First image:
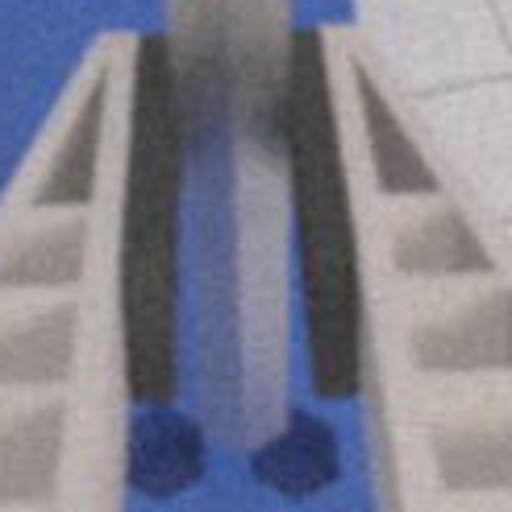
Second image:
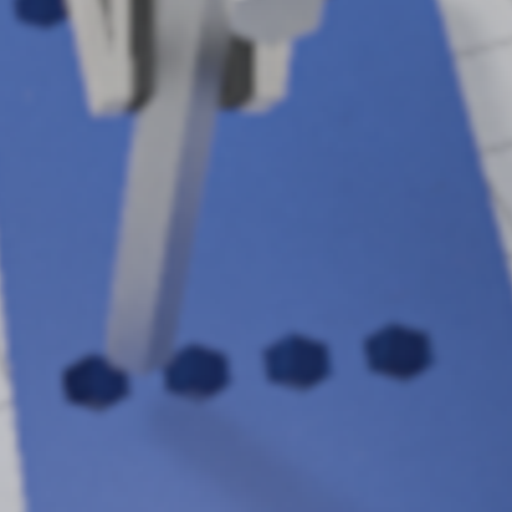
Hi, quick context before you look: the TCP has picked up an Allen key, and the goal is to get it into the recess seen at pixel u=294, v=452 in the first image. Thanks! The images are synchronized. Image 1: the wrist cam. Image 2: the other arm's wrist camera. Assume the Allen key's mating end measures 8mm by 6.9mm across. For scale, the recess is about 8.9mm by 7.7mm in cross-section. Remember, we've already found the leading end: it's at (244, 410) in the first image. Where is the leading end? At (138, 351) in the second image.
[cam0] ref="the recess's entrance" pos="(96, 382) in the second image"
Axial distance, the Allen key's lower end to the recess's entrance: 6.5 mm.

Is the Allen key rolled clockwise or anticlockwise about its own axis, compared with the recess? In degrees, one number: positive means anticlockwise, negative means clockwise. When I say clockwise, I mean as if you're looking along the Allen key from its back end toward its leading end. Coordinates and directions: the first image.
-1
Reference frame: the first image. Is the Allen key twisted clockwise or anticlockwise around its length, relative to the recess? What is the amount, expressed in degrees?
1° clockwise
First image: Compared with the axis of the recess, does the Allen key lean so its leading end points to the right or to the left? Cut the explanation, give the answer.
right
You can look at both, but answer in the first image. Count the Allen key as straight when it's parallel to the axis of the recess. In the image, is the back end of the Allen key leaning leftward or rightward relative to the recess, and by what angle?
Leftward, 5°
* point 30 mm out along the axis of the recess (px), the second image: (90, 213)
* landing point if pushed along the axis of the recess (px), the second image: (138, 385)
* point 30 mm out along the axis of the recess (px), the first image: (336, 292)
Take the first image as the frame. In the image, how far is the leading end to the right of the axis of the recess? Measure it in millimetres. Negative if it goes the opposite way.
-4.8
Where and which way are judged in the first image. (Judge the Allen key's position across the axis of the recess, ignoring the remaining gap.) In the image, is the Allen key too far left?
Yes
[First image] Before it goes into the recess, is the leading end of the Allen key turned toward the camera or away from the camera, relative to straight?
away
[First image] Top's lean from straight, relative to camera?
2° toward the camera.
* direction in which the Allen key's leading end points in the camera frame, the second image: [-0.02, 0.57, 0.82]
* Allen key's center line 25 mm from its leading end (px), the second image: (161, 204)
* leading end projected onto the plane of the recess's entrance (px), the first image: (238, 440)
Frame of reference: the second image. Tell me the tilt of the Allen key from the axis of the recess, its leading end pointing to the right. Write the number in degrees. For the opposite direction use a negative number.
-6
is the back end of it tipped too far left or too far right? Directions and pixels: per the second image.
right
